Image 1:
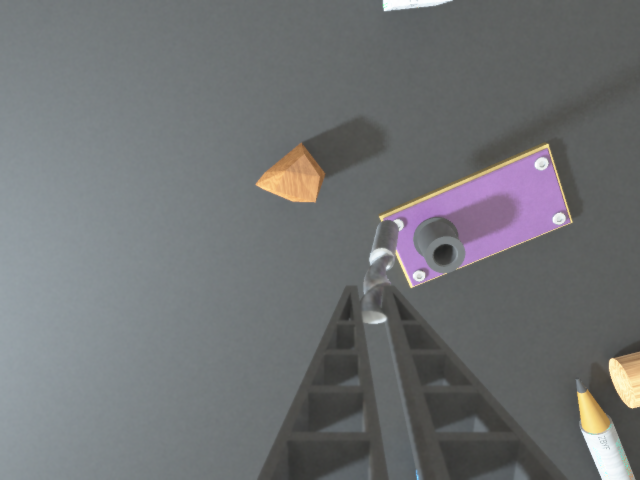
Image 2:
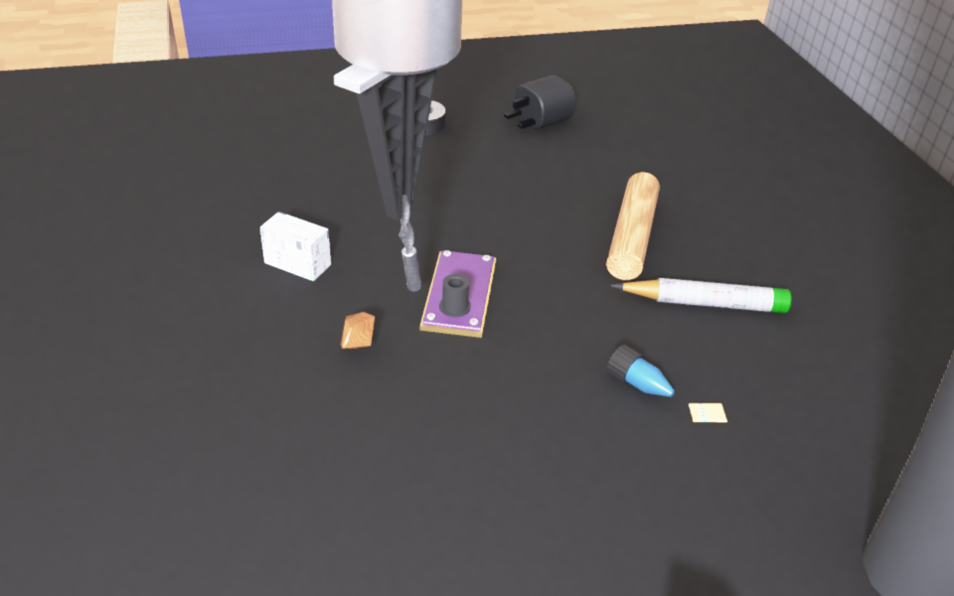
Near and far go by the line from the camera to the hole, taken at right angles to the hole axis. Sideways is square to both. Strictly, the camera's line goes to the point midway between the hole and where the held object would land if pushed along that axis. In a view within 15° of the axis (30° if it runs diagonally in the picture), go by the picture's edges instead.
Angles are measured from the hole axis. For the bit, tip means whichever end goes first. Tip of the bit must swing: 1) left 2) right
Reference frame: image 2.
1
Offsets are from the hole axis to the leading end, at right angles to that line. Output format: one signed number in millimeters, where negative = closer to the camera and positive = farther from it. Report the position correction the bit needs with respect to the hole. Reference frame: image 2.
15
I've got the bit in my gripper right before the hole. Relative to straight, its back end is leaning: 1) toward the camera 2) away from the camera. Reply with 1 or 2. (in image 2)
1
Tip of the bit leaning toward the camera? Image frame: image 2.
No
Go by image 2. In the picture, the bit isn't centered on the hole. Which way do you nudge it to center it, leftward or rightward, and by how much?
Rightward, 29 mm
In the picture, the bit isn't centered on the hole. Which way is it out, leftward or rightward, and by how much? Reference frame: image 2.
Leftward, 29 mm
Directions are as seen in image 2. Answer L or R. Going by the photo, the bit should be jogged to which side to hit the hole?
R
